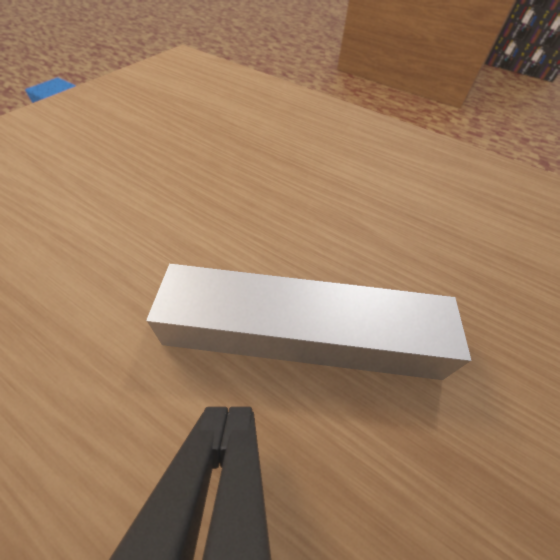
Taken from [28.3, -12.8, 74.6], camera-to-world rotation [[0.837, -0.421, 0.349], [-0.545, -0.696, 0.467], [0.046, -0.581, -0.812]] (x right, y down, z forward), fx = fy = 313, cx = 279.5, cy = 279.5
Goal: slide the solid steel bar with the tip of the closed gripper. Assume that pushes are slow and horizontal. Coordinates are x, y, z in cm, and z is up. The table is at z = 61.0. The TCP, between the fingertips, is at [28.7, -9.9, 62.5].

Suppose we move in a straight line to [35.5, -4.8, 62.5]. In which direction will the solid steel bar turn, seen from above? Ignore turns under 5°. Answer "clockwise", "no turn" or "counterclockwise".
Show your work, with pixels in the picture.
The push goes from [228, 415] to [300, 250].
In the picture, it goes mostly up.
The center of mass is at [305, 321].
The push's line passes left of the center of mass.
Pushing up, left of the center of mass, turns it clockwise.
Answer: clockwise

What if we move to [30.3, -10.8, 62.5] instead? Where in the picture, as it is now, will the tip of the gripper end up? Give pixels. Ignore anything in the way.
[280, 412]

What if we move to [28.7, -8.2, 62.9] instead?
[206, 372]

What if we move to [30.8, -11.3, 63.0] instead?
[301, 412]

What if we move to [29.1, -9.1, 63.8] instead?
[225, 379]
